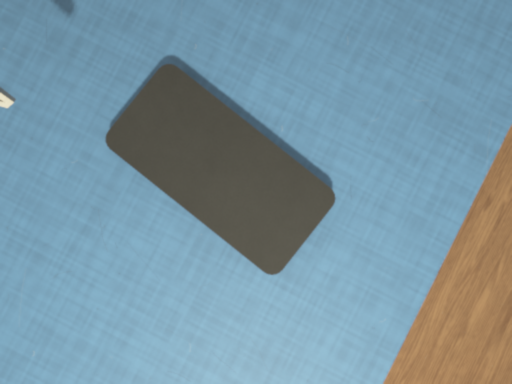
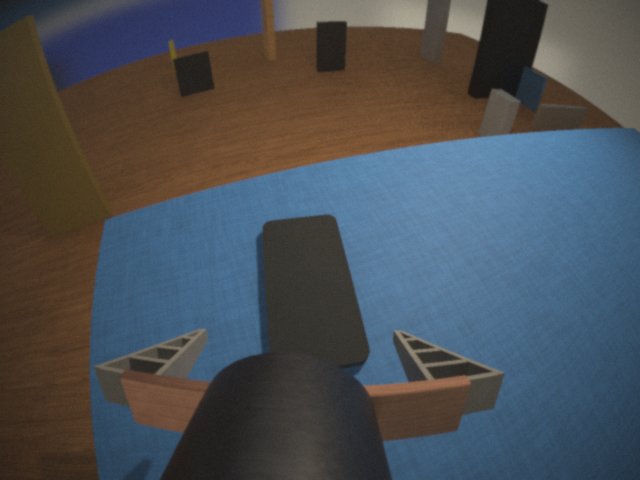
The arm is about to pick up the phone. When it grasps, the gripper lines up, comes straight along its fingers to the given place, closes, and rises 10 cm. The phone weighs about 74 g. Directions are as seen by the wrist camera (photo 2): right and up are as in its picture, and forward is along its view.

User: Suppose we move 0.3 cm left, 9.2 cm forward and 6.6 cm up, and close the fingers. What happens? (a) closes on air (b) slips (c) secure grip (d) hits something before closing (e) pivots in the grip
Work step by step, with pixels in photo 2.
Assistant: Open fingertips: [242, 219] and [363, 219]
Their height above the table: 4.6 cm
Way in: clear.
Between the pads: nothing. They close 4.6 cm to the side of it.
Answer: a

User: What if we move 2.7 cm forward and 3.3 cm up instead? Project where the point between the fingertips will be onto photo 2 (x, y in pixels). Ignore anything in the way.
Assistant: [301, 268]

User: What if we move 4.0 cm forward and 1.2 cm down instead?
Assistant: [303, 336]
